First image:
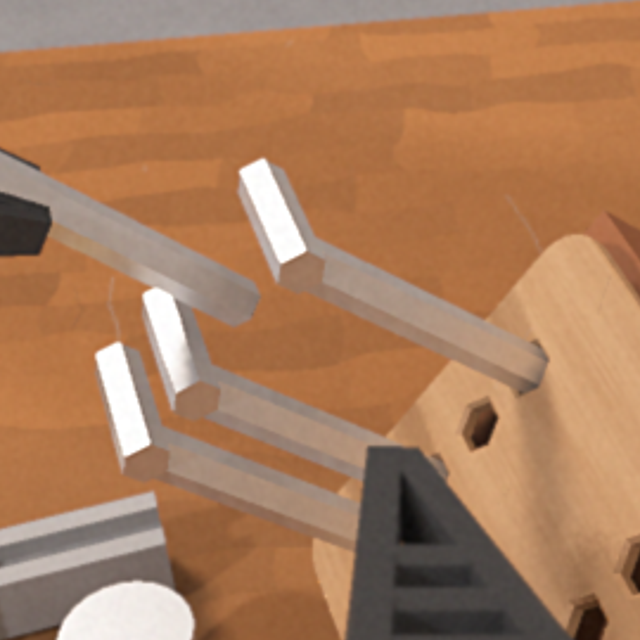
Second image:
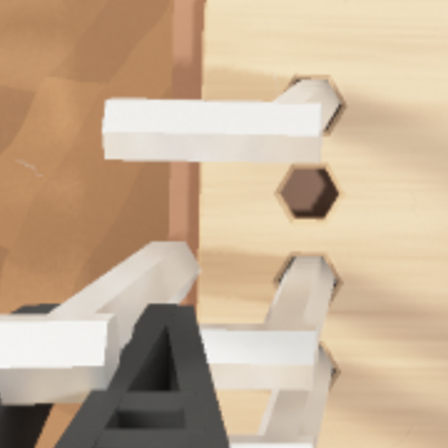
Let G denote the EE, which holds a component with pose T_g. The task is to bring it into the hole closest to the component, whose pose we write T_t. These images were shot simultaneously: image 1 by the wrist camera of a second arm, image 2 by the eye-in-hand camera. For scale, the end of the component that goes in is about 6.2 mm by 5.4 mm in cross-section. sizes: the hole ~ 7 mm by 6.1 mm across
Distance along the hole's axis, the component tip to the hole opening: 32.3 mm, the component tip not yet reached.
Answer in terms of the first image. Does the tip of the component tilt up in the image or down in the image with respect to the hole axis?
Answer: down
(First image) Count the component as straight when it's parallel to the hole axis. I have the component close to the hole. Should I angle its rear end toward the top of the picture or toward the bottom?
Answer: Bottom
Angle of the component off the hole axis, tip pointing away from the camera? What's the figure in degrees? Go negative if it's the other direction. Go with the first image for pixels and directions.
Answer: 1
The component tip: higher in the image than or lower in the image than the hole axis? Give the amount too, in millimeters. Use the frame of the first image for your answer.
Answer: higher, 1.9 mm
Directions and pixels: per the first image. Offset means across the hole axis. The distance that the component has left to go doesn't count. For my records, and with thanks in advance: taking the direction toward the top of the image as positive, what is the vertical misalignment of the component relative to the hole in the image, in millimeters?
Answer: +1.9 mm
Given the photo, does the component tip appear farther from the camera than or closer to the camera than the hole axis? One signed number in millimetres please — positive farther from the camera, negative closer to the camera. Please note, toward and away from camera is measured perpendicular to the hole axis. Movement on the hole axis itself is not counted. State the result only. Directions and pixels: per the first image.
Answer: 11.8
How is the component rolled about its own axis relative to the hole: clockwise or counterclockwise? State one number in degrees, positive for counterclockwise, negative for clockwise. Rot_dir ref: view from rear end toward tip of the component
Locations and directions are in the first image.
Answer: 2
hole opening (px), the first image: (476, 425)
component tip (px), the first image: (246, 305)
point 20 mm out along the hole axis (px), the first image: (362, 374)
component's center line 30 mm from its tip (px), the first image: (50, 207)
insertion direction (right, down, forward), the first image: [0.72, 0.41, 0.56]
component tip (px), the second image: (169, 268)
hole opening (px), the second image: (309, 194)
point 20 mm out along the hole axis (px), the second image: (298, 217)
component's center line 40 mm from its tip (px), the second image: (84, 341)
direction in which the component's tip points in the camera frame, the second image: [-0.06, 0.02, 1.00]
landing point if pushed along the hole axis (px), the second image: (210, 222)
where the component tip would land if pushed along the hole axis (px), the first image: (432, 389)
